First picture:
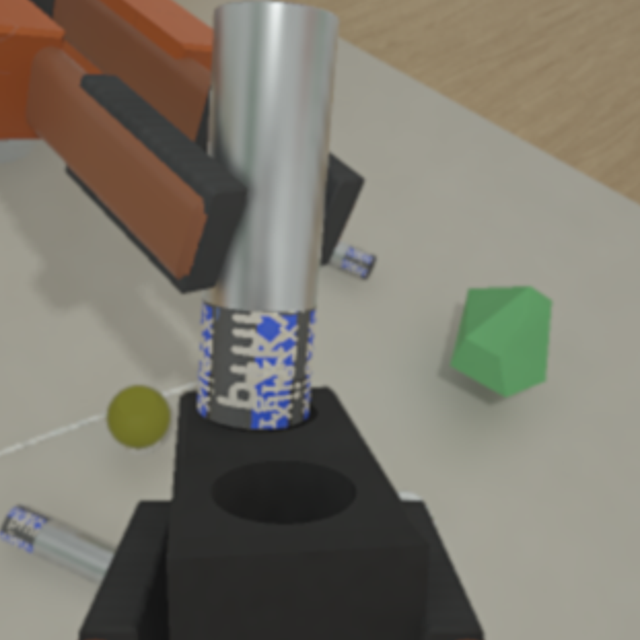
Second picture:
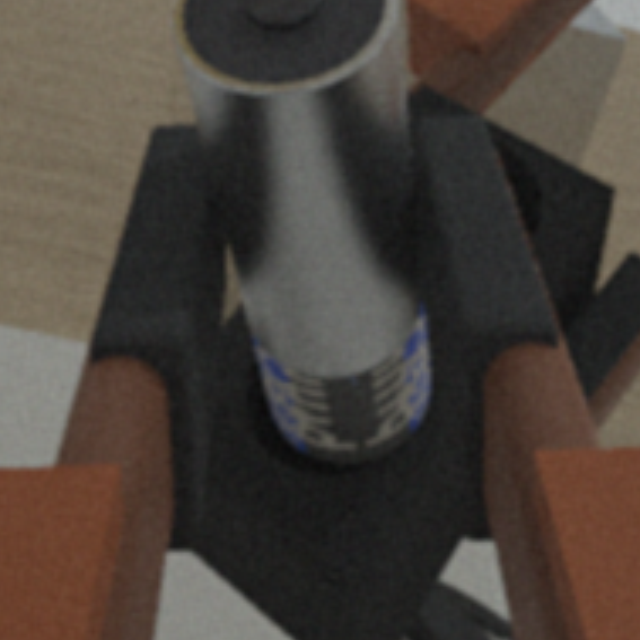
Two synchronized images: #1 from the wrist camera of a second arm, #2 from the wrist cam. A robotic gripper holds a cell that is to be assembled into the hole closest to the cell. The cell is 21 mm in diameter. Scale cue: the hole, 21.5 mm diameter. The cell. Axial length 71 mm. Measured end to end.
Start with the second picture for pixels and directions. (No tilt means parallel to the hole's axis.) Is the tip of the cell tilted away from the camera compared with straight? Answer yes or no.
no

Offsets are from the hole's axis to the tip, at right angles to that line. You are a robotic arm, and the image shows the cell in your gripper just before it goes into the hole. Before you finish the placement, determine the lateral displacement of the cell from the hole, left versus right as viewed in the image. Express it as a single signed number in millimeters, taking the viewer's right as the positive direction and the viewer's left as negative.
+2.9 mm

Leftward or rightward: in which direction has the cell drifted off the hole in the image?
Rightward

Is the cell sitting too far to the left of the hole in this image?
No

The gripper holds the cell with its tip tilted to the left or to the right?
The tip is tilted to the right.

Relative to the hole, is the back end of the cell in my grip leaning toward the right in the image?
No
